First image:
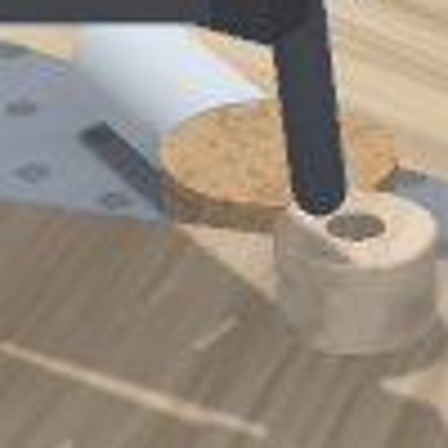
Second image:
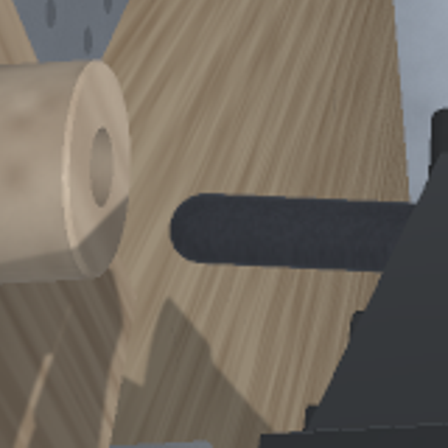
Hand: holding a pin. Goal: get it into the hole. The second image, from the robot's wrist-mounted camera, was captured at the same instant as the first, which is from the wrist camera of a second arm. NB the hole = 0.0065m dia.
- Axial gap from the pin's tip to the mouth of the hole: 5 mm
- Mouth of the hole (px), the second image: (101, 166)
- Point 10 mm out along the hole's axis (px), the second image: (220, 160)
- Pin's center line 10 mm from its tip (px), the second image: (285, 232)
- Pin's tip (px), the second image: (171, 226)

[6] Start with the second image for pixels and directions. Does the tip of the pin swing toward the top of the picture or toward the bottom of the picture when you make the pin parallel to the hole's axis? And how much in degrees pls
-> 5 deg down

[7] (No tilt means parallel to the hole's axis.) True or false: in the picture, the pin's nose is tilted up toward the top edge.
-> True
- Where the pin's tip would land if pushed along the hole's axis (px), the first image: (323, 253)
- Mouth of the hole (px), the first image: (355, 226)

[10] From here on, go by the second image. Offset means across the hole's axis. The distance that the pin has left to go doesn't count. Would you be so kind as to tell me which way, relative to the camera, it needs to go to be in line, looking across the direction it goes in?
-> Toward the camera

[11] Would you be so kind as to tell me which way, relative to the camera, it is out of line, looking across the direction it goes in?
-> Away from the camera
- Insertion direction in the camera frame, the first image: [-0.04, 0.80, 0.60]
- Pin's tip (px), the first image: (322, 213)
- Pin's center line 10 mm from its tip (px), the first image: (311, 124)
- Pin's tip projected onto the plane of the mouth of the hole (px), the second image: (116, 229)
